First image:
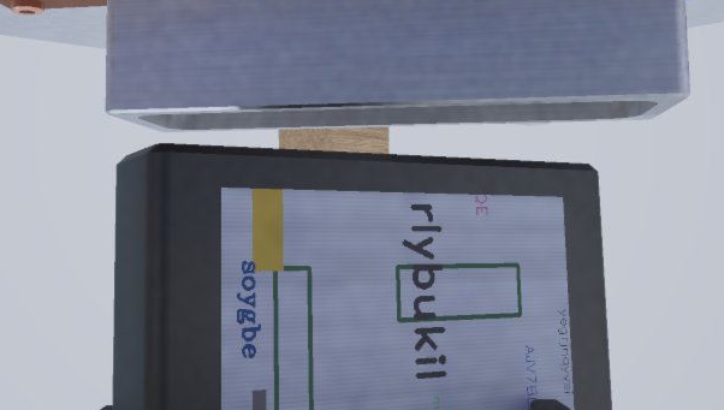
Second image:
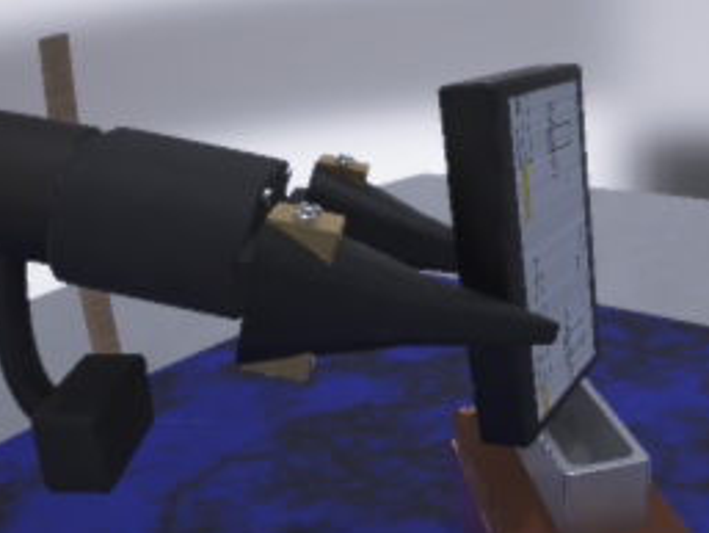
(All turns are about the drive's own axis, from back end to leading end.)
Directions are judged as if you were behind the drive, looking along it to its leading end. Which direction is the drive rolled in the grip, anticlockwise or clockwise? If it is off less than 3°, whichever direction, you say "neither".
clockwise
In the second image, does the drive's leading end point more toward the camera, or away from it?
away
